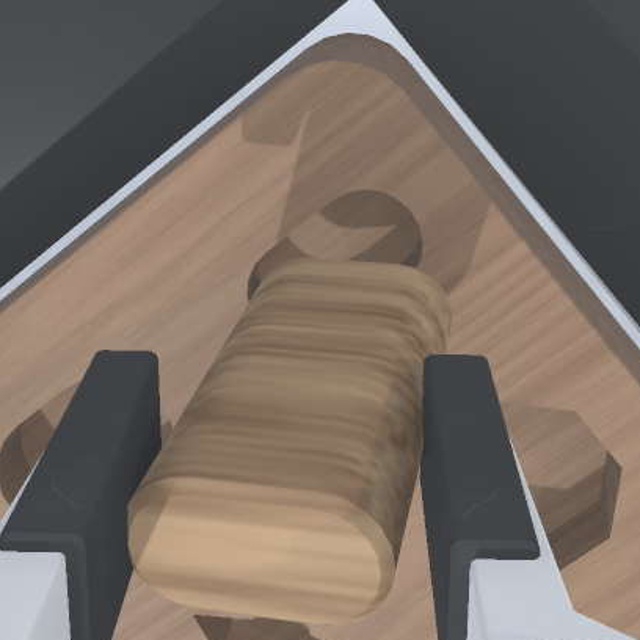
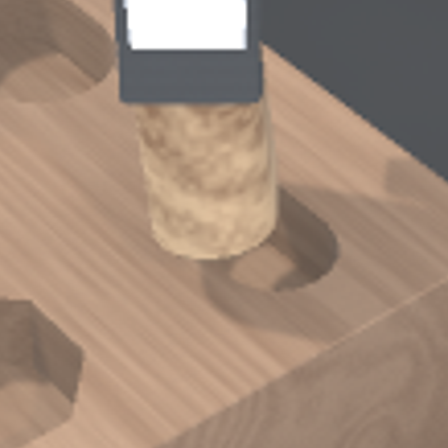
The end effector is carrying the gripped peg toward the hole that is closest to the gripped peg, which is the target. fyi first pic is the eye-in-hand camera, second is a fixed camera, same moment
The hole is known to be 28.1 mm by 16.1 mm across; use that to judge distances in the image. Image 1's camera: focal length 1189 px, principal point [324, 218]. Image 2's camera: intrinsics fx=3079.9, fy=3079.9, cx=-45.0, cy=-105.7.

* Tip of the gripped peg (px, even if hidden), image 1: [354, 308]
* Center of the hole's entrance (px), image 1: [333, 269]
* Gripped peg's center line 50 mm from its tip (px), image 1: [267, 522]
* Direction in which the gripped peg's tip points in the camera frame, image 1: [0.20, -0.36, 0.91]
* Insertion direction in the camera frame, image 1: [0.08, -0.26, 0.96]
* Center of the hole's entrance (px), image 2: [246, 222]
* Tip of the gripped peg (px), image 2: [216, 202]
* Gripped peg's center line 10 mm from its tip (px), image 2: [207, 137]
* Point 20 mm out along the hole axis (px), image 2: [245, 103]
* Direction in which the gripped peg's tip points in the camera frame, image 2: [0.16, 0.87, 0.47]
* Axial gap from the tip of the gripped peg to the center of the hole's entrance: 6.4 mm
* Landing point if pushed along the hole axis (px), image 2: [217, 240]
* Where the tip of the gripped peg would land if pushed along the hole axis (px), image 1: [356, 293]
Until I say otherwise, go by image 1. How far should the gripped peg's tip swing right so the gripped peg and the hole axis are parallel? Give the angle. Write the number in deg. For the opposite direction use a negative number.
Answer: -6
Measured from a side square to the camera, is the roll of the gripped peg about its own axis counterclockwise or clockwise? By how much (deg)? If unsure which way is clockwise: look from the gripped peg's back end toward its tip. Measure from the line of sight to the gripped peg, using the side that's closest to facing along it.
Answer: Counterclockwise, 20 degrees
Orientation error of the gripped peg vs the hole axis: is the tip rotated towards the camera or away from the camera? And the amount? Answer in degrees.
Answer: Towards, 8 degrees
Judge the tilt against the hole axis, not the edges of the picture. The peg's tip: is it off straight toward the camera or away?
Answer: Toward, by 8°.
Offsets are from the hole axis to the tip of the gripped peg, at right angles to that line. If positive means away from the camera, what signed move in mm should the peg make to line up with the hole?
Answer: -3.0 mm
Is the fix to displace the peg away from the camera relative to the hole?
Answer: No
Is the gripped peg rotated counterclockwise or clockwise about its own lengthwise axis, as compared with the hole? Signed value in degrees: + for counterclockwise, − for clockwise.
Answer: -40
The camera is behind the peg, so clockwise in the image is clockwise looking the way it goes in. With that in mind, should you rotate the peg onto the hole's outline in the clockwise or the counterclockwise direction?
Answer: Rotate it in the counterclockwise direction.
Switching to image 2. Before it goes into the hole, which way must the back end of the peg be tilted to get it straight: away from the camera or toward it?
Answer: The back end must be tilted 7° toward the camera.
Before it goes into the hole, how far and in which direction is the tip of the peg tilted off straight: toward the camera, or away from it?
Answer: 7° toward the camera
